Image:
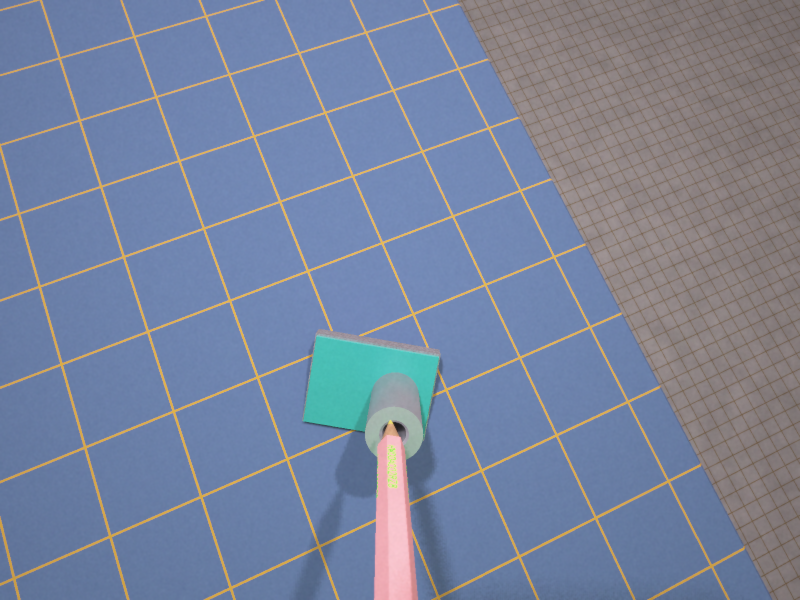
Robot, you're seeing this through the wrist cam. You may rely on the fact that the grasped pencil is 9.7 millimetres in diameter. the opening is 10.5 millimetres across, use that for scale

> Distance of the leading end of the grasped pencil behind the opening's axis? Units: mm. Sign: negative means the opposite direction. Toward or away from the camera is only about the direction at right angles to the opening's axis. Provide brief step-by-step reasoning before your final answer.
Leading end at [390, 421], opening at [394, 434]
Gap along the axis ≈ 15.6 mm
Pushed straight in, it lands at [391, 406]
Its miss has a component of 27.7 px toward the viewer
Scale that way ≈ 2.24 px/mm
Offset = 27.7 / 2.24 = 12.4 mm
Answer: -12.4

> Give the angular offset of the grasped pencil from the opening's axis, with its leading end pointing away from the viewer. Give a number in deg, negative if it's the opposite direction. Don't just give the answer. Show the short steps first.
Leading end at [390, 421]
50 mm back along its center line: [392, 494]
If it were straight, that would be at [387, 487]
The difference has a component of 6.7 px away from the viewer
At about 3.17 px/mm, that's 6.7 / 3.17 = 2.1 mm
Its tail end leans asin(2.1 / 50) = 2° that way, so its leading end points toward the viewer
Answer: -2

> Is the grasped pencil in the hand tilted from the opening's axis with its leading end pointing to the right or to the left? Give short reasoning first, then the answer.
Leading end at [390, 421]
50 mm back along its center line: [392, 494]
If it were straight, that would be at [387, 487]
The difference has a component of 5.9 px to the right
At about 3.41 px/mm, that's 5.9 / 3.41 = 1.7 mm
Its tail end leans asin(1.7 / 50) = 2° that way, so its leading end points to the left
Answer: left
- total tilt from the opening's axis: 3°
